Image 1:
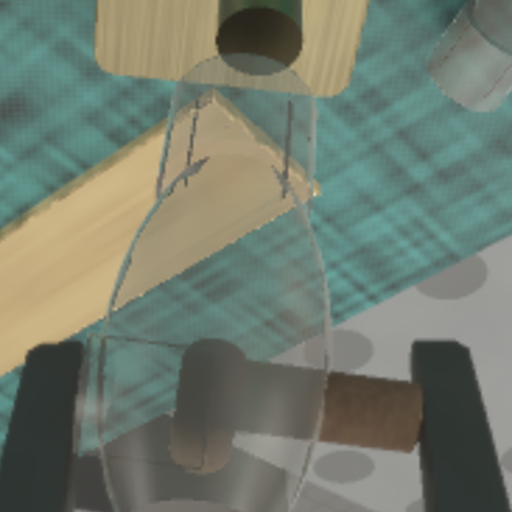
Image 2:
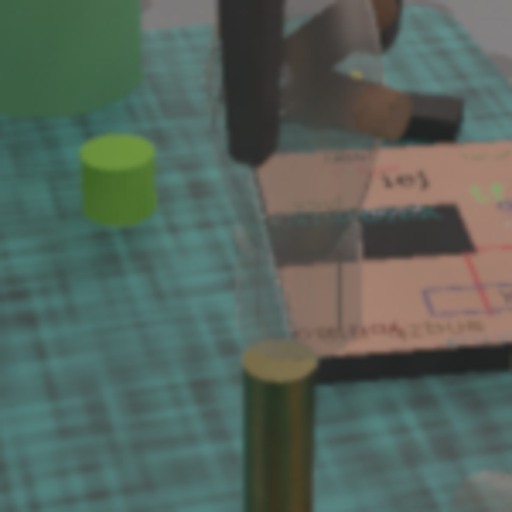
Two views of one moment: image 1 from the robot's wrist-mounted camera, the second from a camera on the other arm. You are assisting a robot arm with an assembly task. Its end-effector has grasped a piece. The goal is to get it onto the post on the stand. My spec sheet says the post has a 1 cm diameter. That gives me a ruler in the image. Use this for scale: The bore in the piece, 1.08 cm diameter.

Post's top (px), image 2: [279, 359]
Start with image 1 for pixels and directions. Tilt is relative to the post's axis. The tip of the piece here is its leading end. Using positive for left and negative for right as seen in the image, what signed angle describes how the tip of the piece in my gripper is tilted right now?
-3°
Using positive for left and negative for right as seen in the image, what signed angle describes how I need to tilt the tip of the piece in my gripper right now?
3°
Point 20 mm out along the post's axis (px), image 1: [256, 159]
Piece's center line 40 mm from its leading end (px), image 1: [210, 400]
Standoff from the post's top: 7.8 mm
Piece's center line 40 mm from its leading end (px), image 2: [295, 55]
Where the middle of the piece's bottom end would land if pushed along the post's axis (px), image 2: [298, 372]
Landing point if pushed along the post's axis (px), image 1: [245, 66]
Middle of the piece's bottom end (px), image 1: [244, 109]
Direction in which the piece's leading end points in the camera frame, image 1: [0.06, -0.78, 0.63]
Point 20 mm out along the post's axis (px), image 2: [280, 232]
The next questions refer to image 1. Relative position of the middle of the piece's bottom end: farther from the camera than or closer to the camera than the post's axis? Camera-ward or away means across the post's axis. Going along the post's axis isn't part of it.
Farther
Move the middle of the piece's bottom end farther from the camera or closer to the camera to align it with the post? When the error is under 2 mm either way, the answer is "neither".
Closer
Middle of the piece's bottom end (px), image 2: [299, 324]
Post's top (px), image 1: [259, 42]
